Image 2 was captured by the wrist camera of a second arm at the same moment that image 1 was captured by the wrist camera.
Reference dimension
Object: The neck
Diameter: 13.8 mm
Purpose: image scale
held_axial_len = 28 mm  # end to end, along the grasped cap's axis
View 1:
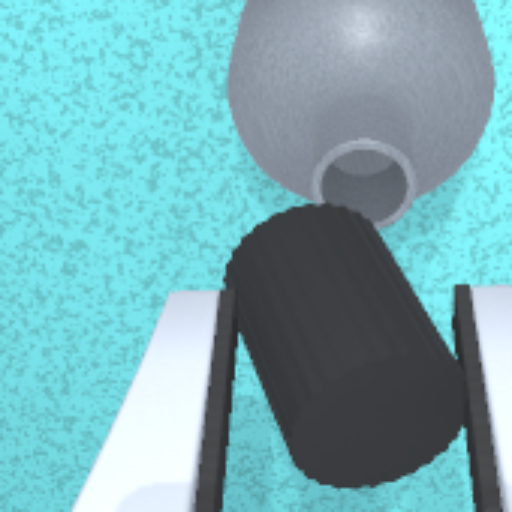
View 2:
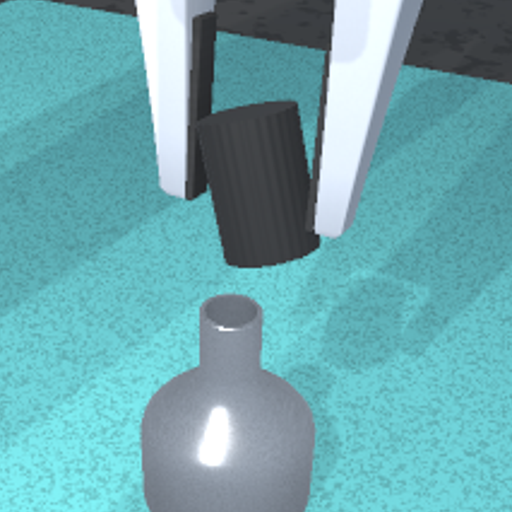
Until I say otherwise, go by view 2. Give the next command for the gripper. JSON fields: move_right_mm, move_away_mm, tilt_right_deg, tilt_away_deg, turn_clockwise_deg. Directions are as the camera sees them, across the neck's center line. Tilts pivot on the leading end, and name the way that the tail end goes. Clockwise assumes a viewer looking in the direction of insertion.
{"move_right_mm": -8.3, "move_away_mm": -0.4, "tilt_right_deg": 13, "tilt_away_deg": -15, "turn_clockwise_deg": 0}
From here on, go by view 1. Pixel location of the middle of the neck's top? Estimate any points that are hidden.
(364, 187)
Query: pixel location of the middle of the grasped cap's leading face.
(304, 269)
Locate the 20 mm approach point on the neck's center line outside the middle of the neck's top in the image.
(366, 264)
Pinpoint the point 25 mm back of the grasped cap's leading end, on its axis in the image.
(372, 405)
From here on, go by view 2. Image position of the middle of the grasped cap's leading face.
(272, 251)
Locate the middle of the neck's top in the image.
(231, 310)
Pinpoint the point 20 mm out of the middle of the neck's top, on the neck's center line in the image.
(233, 228)
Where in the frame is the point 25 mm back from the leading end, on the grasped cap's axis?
(249, 128)
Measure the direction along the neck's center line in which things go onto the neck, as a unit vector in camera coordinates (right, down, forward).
[-0.05, 0.76, 0.65]
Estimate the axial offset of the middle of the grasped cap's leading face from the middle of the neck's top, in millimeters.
14.8 mm
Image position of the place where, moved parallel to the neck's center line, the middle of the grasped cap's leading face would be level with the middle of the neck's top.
(269, 311)
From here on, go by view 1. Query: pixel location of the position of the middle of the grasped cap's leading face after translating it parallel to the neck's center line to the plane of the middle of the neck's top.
(307, 212)
